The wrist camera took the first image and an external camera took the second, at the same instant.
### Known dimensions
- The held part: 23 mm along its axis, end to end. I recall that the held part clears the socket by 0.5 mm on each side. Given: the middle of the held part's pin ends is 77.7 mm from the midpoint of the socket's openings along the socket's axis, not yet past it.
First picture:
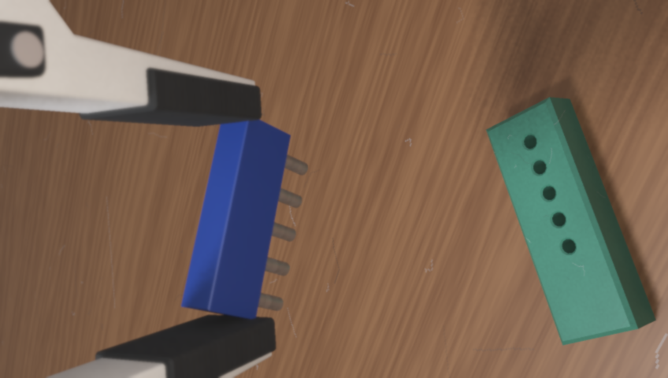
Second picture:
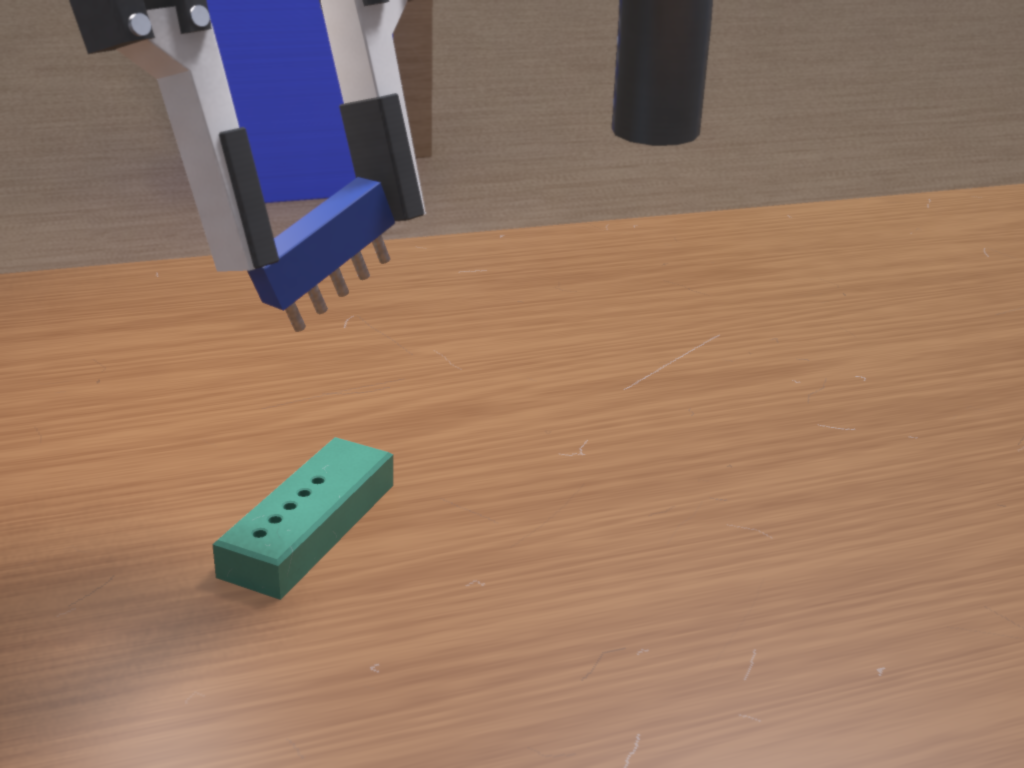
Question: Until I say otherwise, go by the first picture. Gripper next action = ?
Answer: Swing the held part's back end 18° toward the bottom of the picture and 7° to the far side, pivoting on its leading end. Turn it 19° counterclockwise, as seen from its back end. Move the held part 3 mm toward the top of the picture and 24 mm to the near side. Then slide it straight in.
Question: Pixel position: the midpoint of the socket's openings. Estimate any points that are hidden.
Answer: (548, 193)
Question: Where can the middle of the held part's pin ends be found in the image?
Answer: (291, 235)
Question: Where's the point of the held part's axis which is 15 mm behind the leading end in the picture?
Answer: (244, 219)
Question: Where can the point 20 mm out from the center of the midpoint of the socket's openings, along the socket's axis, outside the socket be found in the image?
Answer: (511, 197)
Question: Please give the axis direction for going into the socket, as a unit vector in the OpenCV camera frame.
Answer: [0.71, -0.05, 0.70]
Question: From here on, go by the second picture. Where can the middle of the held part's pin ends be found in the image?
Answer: (343, 293)
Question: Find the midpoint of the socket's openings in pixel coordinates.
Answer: (289, 505)
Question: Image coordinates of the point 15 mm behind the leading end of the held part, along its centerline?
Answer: (324, 247)
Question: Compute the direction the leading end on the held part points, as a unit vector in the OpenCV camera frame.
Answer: [0.25, 0.75, 0.61]
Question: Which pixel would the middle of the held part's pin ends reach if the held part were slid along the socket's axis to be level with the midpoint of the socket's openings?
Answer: (351, 530)
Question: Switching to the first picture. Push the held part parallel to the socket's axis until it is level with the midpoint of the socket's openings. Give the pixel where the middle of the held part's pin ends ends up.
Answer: (480, 210)
